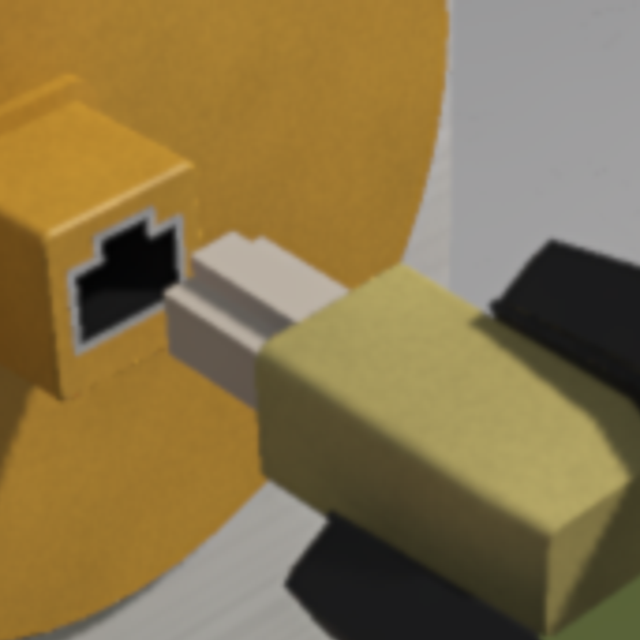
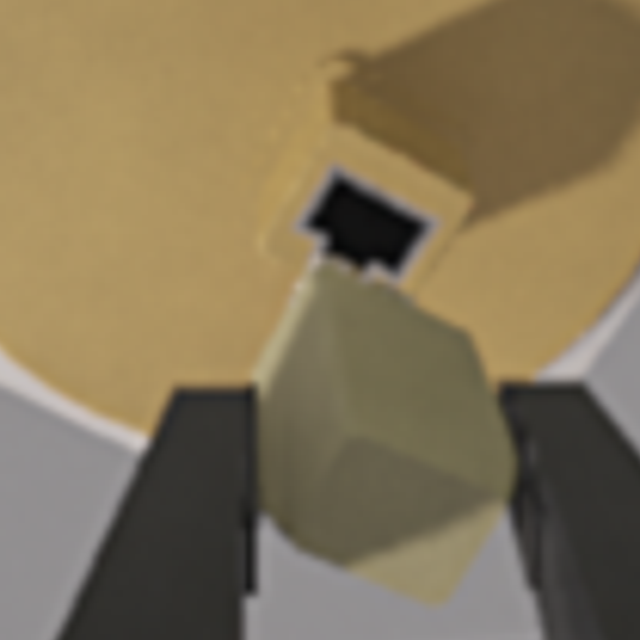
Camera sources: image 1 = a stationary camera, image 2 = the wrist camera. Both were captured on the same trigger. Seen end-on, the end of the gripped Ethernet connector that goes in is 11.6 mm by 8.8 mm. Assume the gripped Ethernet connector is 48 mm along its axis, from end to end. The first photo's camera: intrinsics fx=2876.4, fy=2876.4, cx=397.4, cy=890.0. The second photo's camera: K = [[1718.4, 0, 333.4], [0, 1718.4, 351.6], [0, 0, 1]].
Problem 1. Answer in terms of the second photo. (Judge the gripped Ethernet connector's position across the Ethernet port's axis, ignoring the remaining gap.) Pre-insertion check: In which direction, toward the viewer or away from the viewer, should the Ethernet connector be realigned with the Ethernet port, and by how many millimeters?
Toward the viewer, 3.4 mm
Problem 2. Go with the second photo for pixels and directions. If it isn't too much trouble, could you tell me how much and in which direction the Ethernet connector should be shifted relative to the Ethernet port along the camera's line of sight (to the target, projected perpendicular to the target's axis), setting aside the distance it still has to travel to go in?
3.4 mm toward the camera
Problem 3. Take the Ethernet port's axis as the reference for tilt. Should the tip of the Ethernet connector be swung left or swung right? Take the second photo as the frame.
It should be swung right.
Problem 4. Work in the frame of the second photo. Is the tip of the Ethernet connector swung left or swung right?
It's swung left.
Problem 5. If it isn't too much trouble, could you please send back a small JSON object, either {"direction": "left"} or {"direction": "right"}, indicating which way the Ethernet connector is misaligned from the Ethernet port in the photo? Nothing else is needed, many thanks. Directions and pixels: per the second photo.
{"direction": "left"}
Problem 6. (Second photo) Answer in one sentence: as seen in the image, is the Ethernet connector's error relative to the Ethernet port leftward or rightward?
Its error is leftward.
